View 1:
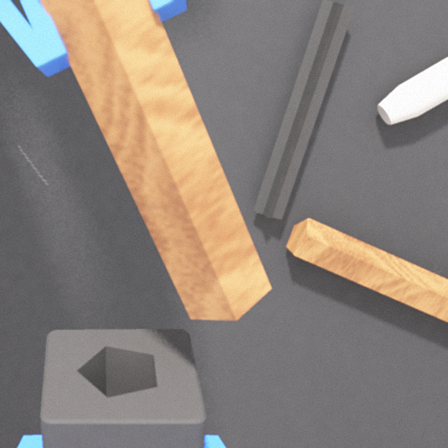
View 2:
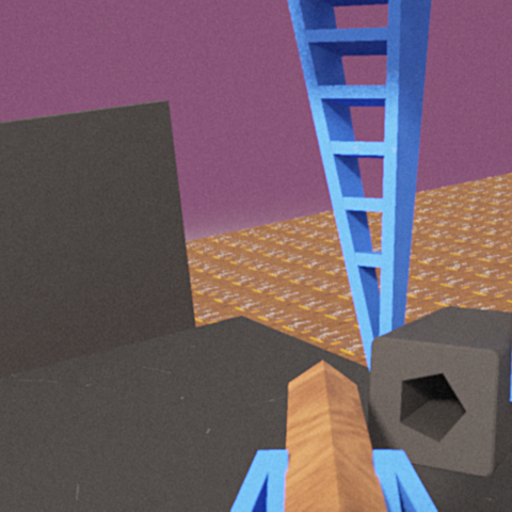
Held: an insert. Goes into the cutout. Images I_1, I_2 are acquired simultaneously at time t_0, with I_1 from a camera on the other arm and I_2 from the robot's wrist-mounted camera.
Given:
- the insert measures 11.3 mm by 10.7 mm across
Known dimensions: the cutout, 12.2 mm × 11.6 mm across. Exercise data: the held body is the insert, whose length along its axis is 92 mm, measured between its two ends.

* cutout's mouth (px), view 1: (120, 370)
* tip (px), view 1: (228, 298)
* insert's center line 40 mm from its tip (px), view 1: (107, 25)
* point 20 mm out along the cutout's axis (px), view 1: (120, 252)
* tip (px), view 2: (322, 394)
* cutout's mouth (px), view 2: (429, 406)
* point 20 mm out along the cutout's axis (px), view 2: (394, 432)
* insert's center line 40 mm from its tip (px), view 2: (330, 477)
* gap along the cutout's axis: 14 mm
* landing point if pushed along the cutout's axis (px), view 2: (351, 378)
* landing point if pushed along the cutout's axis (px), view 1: (222, 382)
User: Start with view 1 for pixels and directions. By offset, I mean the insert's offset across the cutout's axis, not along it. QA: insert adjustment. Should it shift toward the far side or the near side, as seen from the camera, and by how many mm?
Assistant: Far side, 1 mm
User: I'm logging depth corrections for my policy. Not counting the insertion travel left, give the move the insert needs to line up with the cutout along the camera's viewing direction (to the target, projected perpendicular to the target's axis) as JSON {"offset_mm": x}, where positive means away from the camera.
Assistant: {"offset_mm": 1}
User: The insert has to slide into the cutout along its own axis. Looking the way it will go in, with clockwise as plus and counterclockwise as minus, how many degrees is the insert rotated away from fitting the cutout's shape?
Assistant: -19°
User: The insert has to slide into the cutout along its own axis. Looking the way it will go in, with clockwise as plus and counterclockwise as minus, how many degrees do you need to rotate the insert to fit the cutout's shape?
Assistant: +19°
